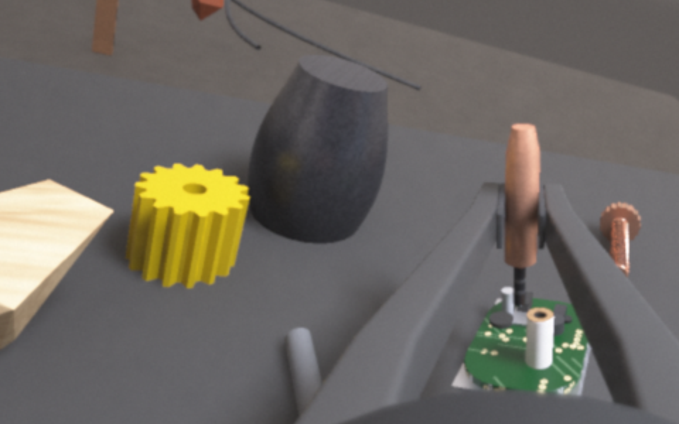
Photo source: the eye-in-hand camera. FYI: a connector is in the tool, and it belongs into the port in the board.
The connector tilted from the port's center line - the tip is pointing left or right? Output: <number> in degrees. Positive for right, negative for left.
0

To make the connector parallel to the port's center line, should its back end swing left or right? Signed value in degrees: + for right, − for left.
0

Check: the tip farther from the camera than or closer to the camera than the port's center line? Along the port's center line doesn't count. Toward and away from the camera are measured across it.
Farther

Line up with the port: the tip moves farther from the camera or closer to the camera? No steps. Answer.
Closer

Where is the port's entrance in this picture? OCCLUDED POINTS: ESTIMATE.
(540,315)

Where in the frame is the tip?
(518,304)

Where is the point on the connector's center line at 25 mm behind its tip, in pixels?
(521,223)

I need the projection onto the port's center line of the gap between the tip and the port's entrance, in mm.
1.3

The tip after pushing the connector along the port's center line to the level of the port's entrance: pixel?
(518,308)
